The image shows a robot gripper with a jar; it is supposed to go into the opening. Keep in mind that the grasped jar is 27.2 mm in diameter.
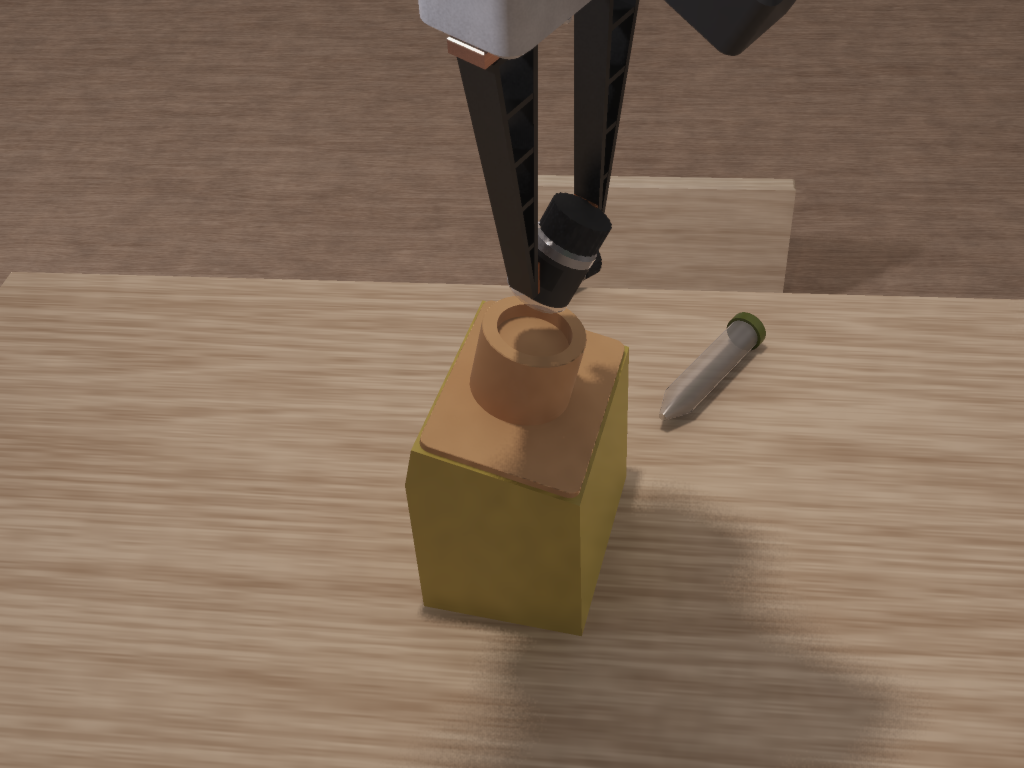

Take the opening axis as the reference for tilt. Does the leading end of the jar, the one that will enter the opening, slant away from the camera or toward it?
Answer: toward
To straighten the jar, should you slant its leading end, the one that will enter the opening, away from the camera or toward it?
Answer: away
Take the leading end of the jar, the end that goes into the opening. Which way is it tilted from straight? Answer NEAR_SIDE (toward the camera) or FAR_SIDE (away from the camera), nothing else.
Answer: NEAR_SIDE
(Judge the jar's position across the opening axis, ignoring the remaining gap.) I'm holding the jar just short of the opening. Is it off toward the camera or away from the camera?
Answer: It's off toward the camera.
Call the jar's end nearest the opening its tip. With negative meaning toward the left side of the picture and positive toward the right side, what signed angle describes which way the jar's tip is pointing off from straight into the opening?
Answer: -14.5°
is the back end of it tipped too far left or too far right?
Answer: right
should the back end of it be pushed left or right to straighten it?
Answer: left
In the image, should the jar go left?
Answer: No
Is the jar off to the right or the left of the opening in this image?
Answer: The left
